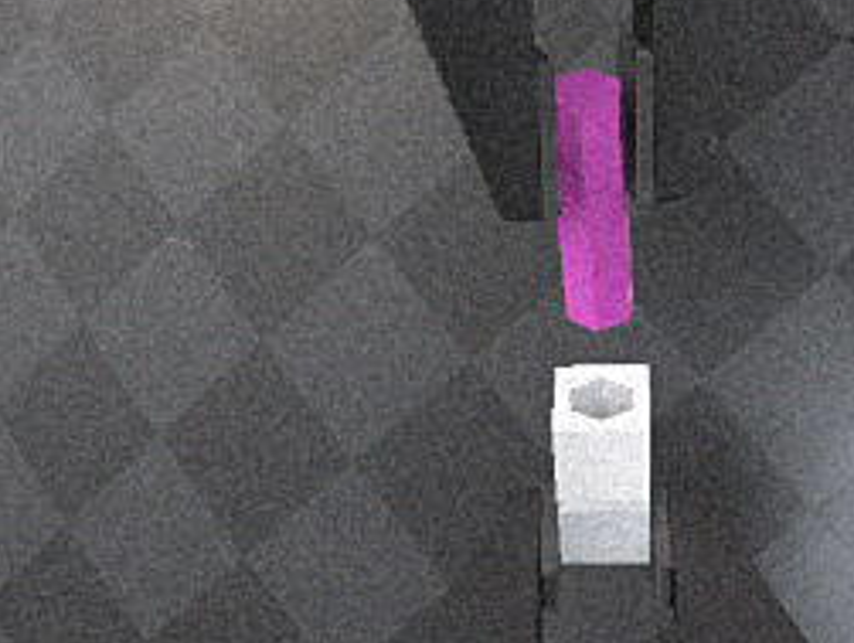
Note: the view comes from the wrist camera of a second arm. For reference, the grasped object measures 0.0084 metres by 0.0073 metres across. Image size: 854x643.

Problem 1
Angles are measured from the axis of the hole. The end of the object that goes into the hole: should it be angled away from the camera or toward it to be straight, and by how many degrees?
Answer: Toward the camera, 9°
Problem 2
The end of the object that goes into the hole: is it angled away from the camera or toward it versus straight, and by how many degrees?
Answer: Away from the camera, 9°
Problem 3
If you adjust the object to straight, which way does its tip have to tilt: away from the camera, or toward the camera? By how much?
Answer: Toward the camera, 9 degrees
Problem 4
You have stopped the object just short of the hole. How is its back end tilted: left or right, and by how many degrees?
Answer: Left, 2°
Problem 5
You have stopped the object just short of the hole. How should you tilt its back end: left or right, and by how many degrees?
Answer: Right, 2°
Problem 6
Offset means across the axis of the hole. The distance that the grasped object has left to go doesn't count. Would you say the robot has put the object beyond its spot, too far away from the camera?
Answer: Yes
